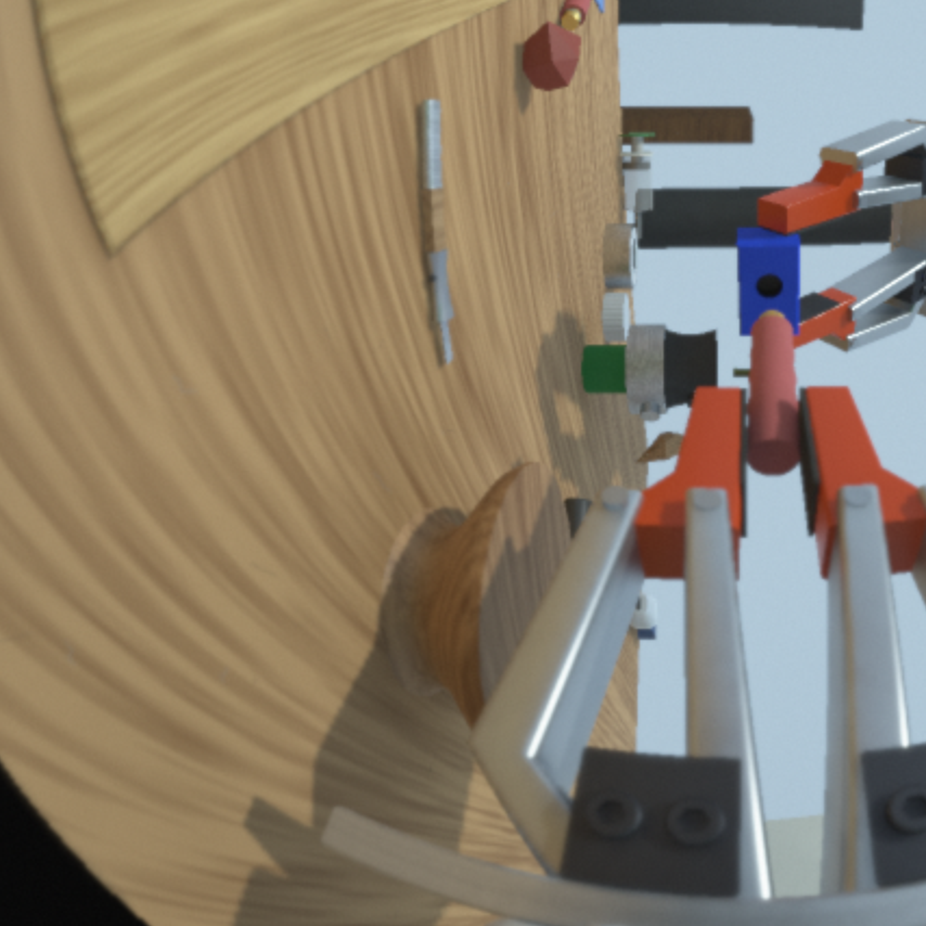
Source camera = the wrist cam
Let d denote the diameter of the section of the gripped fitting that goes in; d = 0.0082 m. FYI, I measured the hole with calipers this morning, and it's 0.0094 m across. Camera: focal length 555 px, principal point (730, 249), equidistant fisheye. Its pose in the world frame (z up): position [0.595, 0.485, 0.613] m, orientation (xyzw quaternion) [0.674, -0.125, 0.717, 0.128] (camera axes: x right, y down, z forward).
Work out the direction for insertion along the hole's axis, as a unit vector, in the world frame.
[1.00, 0.00, 0.10]
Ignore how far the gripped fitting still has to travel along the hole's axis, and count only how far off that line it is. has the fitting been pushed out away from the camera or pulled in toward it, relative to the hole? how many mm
pulled in toward the camera, 1.7 mm
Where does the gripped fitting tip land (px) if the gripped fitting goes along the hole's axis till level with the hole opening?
(769, 281)
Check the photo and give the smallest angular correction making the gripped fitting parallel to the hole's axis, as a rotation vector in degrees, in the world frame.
[0, 1, -2]
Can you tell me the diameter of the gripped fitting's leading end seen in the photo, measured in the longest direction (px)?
26 px
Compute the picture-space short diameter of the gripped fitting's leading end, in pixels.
23 px
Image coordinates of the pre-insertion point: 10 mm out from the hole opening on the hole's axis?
(770, 298)
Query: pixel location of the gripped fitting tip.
(771, 321)
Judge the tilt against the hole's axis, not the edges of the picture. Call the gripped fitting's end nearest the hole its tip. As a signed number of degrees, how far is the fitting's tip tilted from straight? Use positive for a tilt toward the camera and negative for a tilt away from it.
+2°
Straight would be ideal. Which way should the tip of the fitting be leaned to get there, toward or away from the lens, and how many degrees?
Away from the lens, 2°
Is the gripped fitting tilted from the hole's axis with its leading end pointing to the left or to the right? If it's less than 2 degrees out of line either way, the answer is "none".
none
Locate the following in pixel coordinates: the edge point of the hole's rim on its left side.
(755, 287)
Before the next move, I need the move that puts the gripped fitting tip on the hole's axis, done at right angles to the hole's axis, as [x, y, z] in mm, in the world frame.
[0.0, -1.7, 0.2]
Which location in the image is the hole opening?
(769, 286)
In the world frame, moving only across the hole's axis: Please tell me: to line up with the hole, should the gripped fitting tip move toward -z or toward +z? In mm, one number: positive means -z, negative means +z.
-0.2
